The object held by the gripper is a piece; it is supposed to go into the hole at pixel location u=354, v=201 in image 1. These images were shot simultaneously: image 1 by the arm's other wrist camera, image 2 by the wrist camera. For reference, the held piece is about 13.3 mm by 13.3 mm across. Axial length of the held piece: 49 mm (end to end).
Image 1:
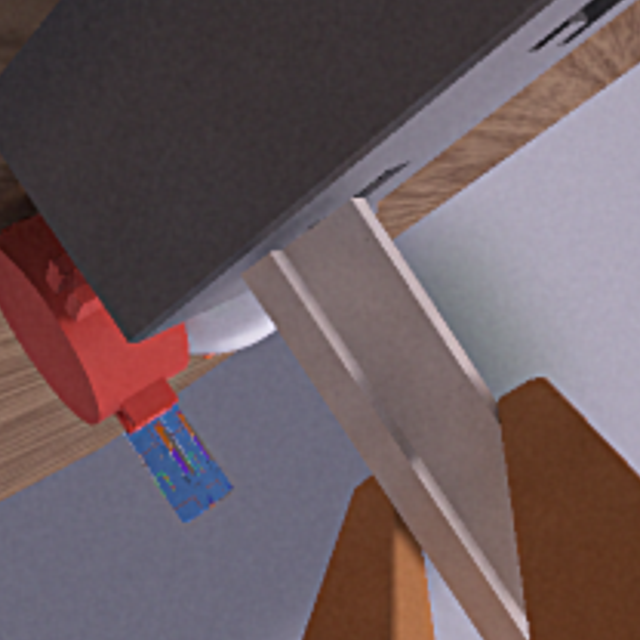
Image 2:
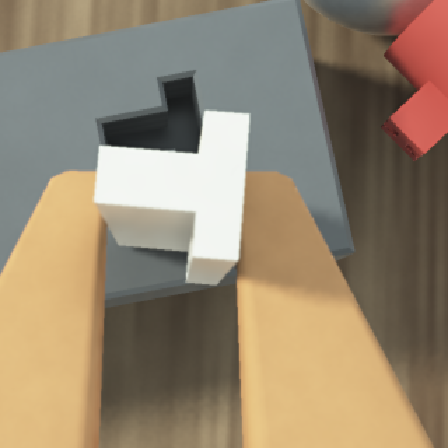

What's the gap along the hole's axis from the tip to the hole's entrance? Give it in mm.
1.5 mm
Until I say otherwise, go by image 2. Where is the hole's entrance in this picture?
x=153, y=132
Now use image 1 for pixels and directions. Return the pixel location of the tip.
x=308, y=234
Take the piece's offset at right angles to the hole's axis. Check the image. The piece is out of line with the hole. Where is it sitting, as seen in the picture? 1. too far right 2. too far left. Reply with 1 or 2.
2
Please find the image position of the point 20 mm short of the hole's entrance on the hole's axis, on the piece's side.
x=447, y=343
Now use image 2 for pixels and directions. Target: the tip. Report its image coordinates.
x=170, y=230
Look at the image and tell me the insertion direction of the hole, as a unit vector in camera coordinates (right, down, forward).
[0.05, 0.15, 0.99]
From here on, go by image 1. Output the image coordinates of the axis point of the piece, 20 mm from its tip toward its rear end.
x=410, y=390
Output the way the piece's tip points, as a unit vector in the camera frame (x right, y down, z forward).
[-0.56, -0.83, -0.06]
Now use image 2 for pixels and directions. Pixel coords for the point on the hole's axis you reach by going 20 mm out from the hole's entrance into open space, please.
x=151, y=102
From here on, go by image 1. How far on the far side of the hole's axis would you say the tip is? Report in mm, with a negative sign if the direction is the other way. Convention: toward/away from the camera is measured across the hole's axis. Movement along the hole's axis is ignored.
-12.1
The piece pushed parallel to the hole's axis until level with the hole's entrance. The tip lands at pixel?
x=300, y=222
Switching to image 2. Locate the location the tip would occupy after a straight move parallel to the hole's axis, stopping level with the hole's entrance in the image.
x=170, y=231
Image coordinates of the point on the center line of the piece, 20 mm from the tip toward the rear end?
x=170, y=214
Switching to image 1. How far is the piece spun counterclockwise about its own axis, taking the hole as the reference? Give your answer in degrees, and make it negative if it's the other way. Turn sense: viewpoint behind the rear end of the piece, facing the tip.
-16
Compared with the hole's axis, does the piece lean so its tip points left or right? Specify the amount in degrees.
0°
